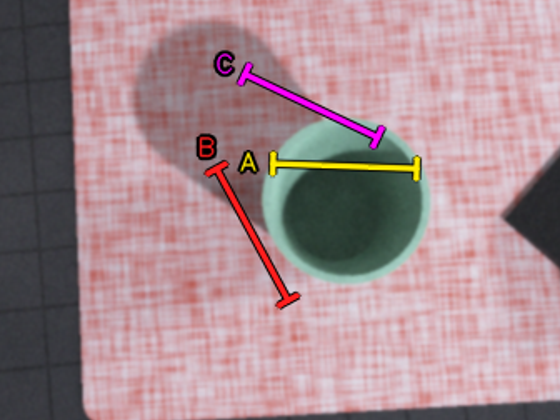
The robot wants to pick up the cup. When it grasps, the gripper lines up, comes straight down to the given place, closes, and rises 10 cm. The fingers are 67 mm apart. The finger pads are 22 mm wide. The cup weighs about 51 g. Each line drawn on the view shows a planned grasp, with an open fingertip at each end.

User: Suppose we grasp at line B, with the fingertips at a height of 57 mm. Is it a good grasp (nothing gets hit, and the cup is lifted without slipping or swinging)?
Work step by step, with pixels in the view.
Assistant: Open fingertips: [216, 168] and [288, 300]
Way in: clear.
The fingers overlap it by 16 mm from their tips.
They meet a corner or a slope.
That's too steep for friction to hold.
Answer: No.
